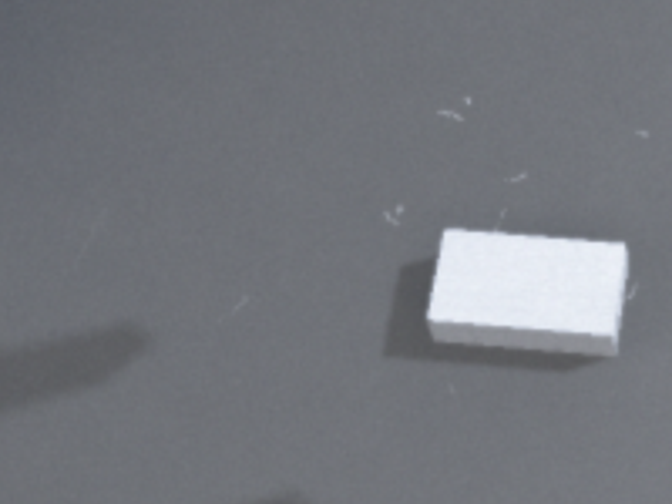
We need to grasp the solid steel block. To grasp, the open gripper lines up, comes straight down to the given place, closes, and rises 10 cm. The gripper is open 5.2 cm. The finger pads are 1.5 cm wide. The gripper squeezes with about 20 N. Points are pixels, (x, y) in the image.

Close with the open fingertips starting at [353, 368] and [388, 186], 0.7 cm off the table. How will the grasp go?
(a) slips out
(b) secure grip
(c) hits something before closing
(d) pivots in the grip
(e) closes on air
e
